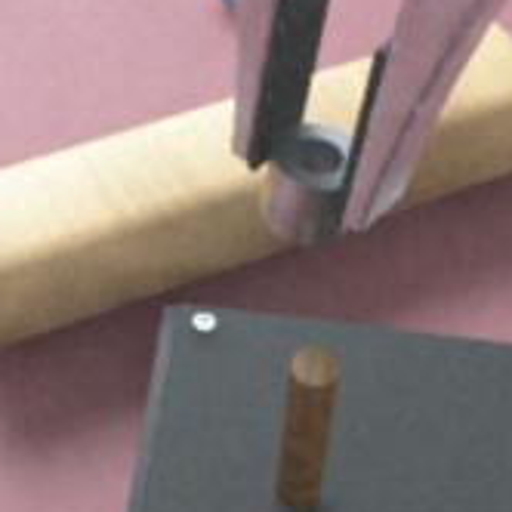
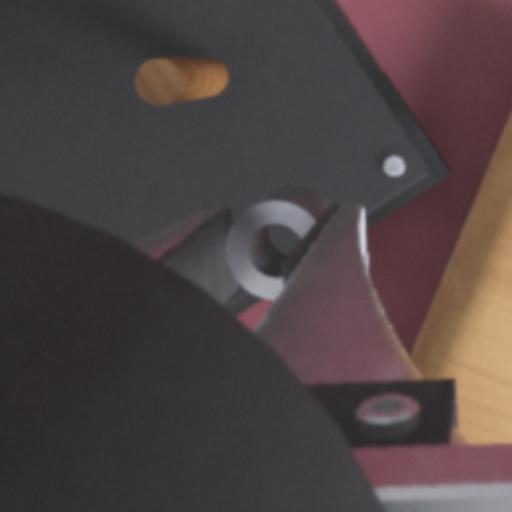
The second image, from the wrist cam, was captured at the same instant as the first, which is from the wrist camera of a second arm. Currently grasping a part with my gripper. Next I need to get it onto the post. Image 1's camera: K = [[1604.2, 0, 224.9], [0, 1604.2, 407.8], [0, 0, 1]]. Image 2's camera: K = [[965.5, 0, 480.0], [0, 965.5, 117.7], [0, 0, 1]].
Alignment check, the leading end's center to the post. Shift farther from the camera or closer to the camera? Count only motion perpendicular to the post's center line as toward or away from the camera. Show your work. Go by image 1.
Image 1: leading end at (305, 213), post at (315, 366)
Image 2: leading end at (294, 230), post at (158, 82)
Let g be the gap along the axis, d the offset away from image 1's camera, and s the offset to the right in image 1
s ≈ -4.9 mm
In image 1 it looks 26.2 mm out along the axis: 0.64 g + 0.76 d + 0.01 s = 26.2
In image 2 it looks 27.7 mm across the axis (down is positive): 0.89 d + 0.46 s = 27.7
Solving: g = 1.0 mm, d = 33.7 mm
=> closer
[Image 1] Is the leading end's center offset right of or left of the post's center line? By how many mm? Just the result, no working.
left, 4.9 mm
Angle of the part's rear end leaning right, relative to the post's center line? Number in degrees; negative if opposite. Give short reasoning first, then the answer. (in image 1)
Leading end at (305, 213)
10 mm back along its center line: (315, 170)
If it were straight, that would be at (310, 170)
The difference has a component of 4.8 px right
At about 5.93 px/mm, that's 4.8 / 5.93 = 0.8 mm
Its rear end leans asin(0.8 / 10) = 5° that way, so its leading end points left
=> 5
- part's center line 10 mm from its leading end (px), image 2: (281, 245)
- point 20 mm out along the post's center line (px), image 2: (120, 86)
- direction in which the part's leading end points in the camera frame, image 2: [0.02, -0.12, 0.99]
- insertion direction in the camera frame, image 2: [-0.04, -0.07, 1.00]
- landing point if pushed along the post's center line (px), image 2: (294, 229)
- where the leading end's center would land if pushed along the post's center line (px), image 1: (304, 216)
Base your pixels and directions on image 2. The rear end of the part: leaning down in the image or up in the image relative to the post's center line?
down
